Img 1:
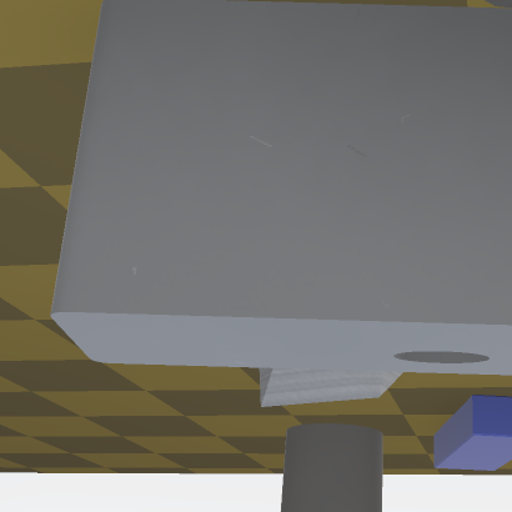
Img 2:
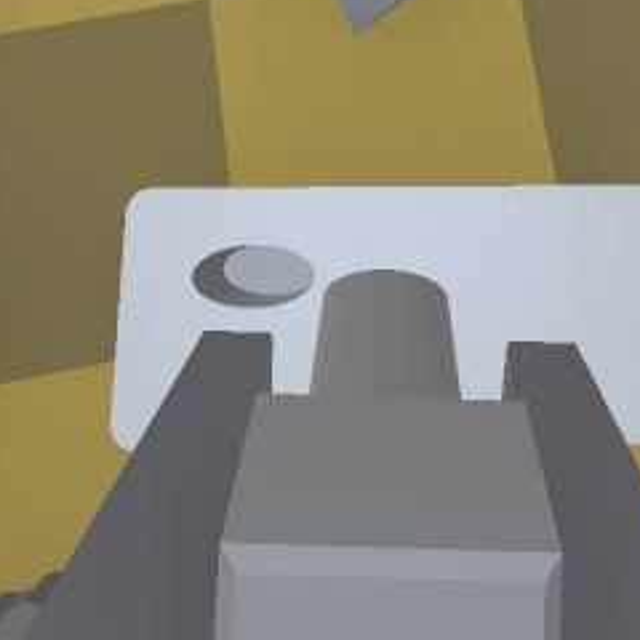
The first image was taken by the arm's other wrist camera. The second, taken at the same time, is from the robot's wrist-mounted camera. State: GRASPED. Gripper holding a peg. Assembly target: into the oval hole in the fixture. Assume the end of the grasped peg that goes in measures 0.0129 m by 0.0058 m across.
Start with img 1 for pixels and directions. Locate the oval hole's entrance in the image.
(441, 357)

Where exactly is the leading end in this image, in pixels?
(334, 432)

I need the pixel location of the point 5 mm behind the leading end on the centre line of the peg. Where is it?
(333, 468)

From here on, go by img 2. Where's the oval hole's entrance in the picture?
(253, 276)

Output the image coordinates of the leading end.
(385, 299)

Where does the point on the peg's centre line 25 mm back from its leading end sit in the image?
(385, 387)

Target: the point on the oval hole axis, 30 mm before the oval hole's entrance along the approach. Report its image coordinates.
(227, 286)

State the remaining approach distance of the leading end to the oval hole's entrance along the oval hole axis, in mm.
11.2 mm

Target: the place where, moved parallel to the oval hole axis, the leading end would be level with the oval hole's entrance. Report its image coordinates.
(385, 294)

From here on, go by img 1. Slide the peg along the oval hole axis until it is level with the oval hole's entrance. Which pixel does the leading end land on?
(337, 350)

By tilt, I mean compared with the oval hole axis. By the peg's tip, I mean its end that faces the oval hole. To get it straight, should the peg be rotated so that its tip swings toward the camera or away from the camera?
Toward the camera

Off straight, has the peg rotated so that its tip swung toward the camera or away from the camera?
Away from the camera

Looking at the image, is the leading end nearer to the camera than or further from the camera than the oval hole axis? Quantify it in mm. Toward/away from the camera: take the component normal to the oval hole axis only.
2.3 mm nearer

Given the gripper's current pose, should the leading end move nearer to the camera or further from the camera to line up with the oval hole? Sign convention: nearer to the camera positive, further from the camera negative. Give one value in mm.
-2.3

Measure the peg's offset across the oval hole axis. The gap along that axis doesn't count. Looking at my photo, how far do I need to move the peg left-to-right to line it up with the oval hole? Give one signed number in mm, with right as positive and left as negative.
+14.4 mm
